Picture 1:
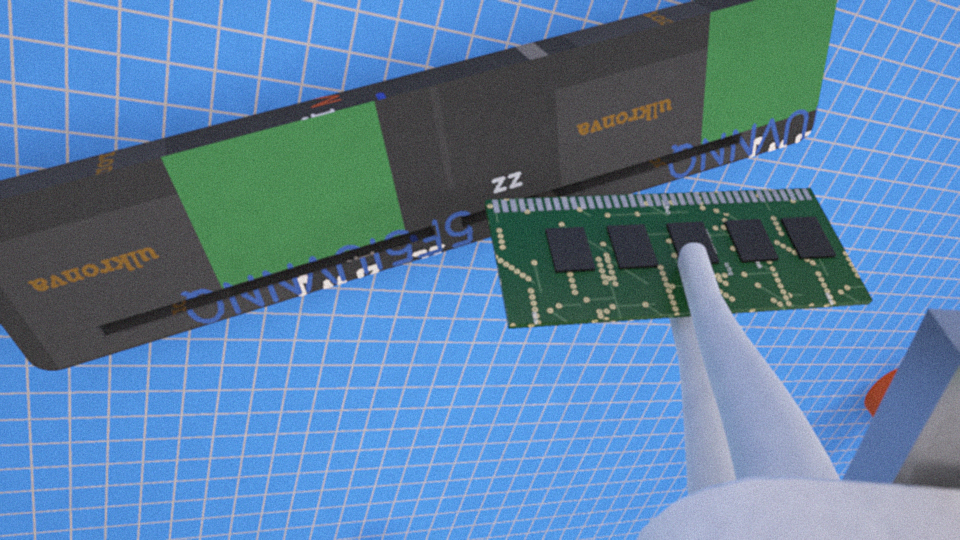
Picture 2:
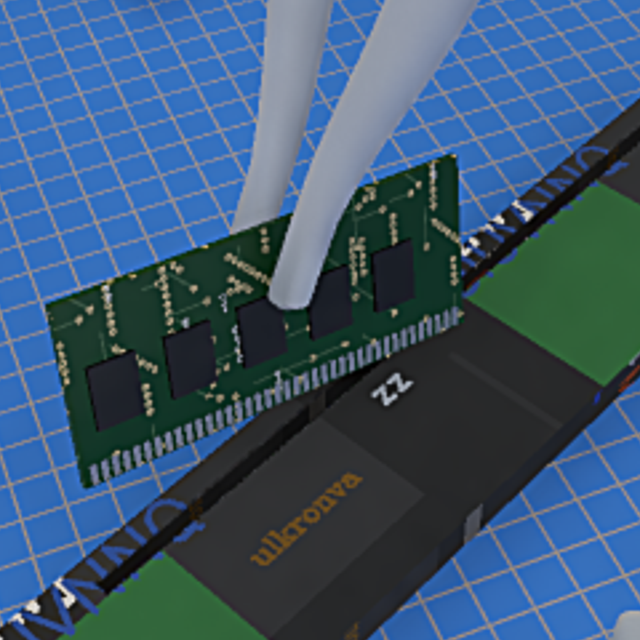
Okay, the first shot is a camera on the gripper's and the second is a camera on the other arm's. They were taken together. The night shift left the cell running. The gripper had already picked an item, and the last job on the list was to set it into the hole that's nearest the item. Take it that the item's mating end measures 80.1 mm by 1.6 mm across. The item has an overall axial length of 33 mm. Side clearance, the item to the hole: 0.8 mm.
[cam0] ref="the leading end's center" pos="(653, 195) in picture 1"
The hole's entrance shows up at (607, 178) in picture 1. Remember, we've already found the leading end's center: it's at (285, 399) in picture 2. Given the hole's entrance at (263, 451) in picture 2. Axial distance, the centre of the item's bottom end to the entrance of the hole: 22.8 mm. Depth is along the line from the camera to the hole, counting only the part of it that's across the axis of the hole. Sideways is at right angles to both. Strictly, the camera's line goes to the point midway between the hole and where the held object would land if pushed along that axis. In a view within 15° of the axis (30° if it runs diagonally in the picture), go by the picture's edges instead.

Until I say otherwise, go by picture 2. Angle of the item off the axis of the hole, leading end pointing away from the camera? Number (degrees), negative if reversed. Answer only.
-21
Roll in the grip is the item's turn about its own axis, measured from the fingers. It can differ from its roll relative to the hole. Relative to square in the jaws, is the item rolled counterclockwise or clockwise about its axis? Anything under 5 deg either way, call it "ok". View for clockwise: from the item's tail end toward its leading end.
ok
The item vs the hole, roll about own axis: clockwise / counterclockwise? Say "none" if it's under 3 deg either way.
clockwise
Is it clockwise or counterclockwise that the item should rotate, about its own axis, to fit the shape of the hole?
counterclockwise
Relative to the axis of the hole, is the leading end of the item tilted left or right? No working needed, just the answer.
right
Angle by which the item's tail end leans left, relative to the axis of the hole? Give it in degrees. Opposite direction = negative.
2
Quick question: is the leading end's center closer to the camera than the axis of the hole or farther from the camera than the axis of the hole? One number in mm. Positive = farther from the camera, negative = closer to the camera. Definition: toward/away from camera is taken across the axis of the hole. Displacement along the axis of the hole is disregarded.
-5.9
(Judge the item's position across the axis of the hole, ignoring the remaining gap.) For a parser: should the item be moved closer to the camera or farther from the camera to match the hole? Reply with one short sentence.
It should be moved farther from the camera.
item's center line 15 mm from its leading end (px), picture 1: (672, 245)
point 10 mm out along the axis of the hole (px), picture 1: (625, 196)
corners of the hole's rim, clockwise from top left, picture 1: (462, 217), (740, 133), (739, 143), (464, 227)
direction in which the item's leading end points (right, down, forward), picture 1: [-0.14, -0.80, 0.58]
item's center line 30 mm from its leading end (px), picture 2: (268, 241)
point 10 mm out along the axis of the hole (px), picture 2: (260, 419)
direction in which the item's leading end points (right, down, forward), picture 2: [0.10, 0.86, 0.51]
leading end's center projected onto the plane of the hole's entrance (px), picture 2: (290, 475)
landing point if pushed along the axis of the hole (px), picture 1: (608, 153)
